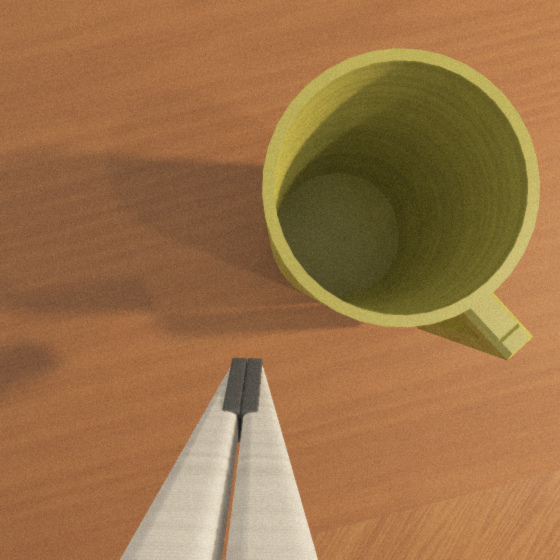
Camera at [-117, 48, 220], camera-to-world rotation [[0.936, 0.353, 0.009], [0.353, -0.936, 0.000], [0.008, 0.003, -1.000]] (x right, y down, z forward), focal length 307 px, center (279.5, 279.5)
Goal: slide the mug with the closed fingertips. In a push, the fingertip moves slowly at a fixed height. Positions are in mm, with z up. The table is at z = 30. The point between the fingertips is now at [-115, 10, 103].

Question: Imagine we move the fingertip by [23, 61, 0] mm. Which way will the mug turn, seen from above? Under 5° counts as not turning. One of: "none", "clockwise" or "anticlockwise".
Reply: none

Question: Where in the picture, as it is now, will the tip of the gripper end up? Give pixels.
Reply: [359, 245]

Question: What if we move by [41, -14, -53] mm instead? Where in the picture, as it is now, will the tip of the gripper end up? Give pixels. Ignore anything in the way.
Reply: [316, 393]

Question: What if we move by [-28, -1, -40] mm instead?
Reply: [202, 331]

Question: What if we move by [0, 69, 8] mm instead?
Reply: [314, 197]

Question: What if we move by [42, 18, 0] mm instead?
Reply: [368, 367]

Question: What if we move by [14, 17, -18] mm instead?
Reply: [295, 335]

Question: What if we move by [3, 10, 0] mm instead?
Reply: [264, 352]

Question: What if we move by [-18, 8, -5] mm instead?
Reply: [214, 335]
